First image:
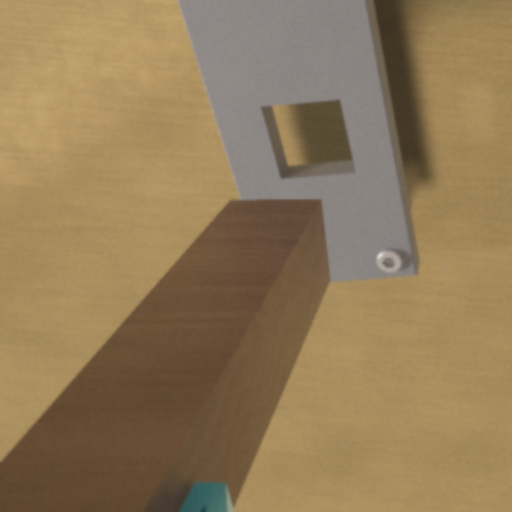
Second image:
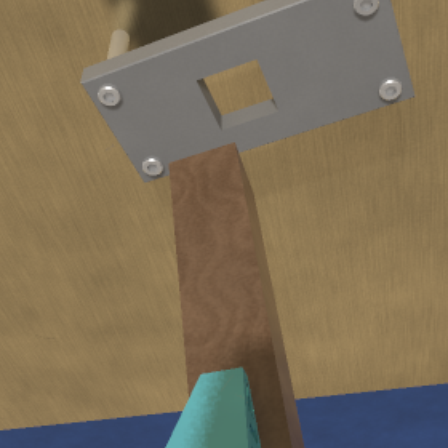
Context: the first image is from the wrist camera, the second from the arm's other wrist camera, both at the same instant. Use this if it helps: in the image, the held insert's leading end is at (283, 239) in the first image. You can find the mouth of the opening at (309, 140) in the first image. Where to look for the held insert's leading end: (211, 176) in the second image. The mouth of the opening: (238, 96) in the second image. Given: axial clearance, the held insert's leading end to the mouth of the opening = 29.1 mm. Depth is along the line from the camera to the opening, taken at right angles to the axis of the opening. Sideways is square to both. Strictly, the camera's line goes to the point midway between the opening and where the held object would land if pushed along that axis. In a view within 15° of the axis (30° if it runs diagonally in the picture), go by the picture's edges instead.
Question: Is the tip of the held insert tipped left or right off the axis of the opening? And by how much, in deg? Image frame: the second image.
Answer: 7° left
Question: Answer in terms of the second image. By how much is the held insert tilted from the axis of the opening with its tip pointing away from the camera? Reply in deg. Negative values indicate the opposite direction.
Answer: +2
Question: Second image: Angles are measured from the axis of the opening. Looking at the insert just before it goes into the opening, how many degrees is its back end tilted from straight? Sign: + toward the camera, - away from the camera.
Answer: +2°
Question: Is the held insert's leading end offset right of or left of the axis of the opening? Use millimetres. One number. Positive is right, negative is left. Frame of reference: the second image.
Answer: -6
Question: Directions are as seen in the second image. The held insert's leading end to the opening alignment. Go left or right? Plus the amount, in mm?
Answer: 6 mm right
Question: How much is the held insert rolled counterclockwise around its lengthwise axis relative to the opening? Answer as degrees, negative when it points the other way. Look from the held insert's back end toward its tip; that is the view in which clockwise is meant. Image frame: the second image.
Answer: -5
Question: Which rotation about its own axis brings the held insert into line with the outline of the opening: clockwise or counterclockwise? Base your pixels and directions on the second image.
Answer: counterclockwise
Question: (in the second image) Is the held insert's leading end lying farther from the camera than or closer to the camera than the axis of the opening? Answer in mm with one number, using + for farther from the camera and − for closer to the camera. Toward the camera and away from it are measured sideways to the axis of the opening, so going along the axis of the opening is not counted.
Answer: +3
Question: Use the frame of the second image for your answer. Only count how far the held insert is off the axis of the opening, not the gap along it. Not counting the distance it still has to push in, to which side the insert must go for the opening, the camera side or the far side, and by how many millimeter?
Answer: To the camera side, 3 mm.
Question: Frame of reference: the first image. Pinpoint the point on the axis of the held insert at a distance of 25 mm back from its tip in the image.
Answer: (241, 307)
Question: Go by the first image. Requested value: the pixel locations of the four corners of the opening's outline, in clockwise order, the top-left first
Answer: (260, 106), (340, 99), (355, 172), (280, 179)
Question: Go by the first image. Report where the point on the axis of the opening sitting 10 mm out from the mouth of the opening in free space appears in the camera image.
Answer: (298, 160)
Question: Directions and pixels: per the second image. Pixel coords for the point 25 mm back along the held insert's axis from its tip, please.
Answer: (222, 249)
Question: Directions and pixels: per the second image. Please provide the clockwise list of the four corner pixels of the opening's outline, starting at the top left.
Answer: (196, 80), (256, 59), (278, 111), (221, 130)
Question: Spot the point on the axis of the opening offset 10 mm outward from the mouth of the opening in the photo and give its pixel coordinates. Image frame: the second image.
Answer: (238, 119)
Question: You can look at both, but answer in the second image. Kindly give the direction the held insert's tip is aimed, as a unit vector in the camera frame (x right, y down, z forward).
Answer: [-0.12, -0.74, 0.67]
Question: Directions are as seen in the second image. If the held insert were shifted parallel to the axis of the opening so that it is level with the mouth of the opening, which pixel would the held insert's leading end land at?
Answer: (214, 104)
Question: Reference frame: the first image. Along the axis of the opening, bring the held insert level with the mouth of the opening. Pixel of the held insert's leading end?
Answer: (316, 169)
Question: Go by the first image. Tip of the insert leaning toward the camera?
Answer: No
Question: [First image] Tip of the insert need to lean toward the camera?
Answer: Yes
